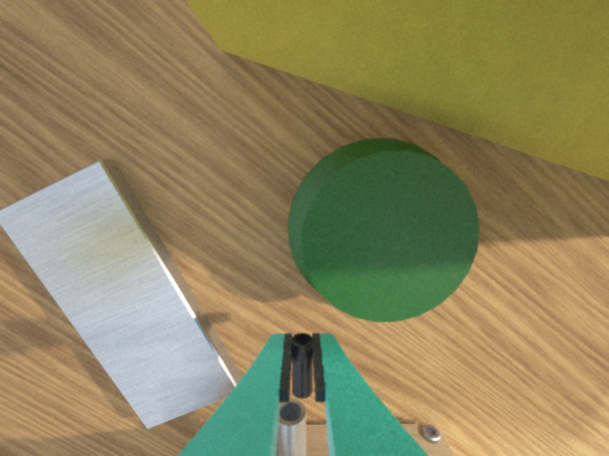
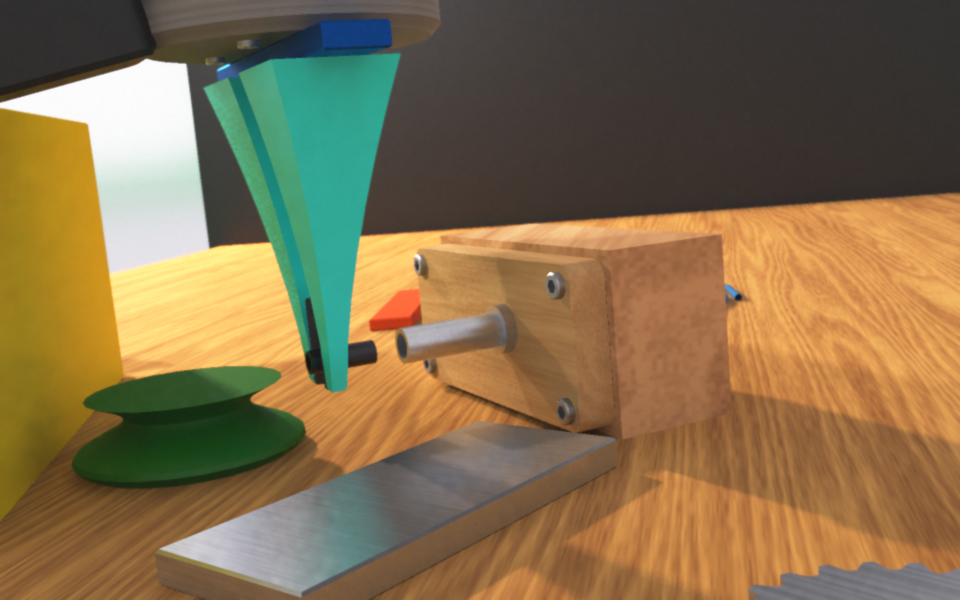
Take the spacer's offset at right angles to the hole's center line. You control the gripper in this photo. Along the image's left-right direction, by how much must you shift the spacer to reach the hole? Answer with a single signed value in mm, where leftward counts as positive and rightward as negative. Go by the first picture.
+4 mm
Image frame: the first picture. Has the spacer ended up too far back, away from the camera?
Yes
